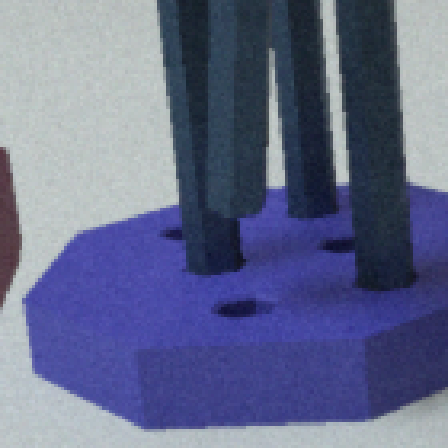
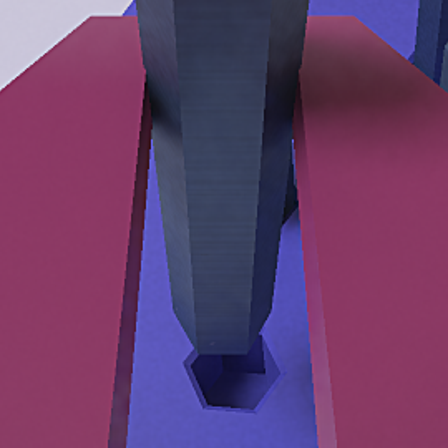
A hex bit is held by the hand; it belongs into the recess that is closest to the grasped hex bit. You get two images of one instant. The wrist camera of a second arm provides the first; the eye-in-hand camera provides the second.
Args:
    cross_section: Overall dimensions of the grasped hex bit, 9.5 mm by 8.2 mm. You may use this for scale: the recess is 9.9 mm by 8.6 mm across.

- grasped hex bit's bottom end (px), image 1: (236, 207)
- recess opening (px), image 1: (245, 305)
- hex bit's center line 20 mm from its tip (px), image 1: (239, 82)
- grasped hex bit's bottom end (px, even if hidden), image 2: (222, 313)
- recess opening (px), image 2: (234, 367)
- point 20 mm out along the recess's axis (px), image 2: (222, 280)
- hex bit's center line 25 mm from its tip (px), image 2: (222, 224)
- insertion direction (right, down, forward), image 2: [0.07, 0.61, 0.79]
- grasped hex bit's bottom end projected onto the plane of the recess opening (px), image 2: (232, 381)
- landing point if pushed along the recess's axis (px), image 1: (247, 308)
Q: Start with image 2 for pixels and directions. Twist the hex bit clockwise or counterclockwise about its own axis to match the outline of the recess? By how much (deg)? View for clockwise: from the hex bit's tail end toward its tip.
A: clockwise, 6.3 degrees
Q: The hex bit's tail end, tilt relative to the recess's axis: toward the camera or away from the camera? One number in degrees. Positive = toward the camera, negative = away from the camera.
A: +10.3
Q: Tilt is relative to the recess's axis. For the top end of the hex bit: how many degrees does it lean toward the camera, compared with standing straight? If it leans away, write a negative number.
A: +10.3°
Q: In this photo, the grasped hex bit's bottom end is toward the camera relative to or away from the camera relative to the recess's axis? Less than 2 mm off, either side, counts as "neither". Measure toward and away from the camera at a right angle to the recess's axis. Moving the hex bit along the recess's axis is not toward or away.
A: neither
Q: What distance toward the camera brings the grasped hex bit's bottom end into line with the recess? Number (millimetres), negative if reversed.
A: -1.5
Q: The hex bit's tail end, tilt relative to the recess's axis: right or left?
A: right
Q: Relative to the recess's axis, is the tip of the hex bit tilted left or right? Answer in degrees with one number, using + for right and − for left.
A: -2.4
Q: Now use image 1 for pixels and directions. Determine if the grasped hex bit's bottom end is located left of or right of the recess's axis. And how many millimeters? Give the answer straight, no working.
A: right, 0.2 mm
